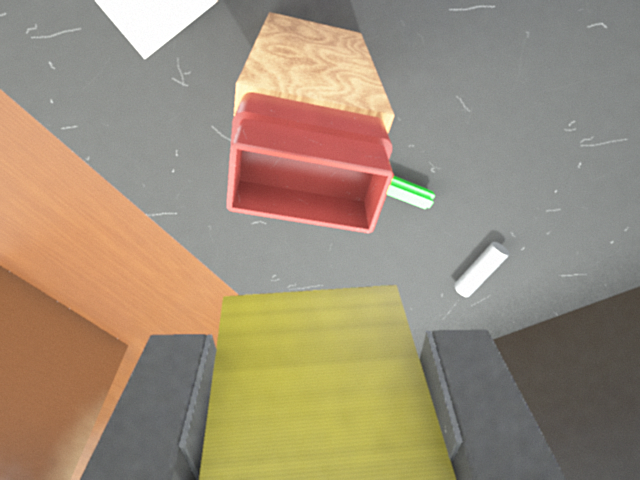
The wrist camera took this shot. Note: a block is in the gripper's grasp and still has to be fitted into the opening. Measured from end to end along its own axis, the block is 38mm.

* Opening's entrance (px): [307, 192]
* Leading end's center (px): [311, 308]
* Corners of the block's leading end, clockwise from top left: [228, 295], [390, 285], [385, 319], [236, 330]
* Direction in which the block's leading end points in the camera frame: [-0.08, -0.65, 0.75]
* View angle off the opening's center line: 32°
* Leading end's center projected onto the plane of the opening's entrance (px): [311, 211]
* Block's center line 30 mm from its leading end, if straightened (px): [310, 457]

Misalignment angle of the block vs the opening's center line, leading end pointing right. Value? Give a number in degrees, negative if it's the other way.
-4

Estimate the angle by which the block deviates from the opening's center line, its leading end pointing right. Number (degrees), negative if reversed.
-4

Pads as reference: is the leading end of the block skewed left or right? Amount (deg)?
Left, 4°

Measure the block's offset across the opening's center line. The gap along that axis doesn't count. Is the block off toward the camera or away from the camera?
away from the camera

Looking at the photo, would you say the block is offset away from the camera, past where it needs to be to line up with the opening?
Yes

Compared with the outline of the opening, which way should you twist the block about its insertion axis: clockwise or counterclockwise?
Twist it clockwise.

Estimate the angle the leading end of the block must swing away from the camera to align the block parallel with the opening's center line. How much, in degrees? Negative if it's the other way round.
+2

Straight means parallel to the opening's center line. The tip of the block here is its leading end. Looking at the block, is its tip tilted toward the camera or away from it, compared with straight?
toward
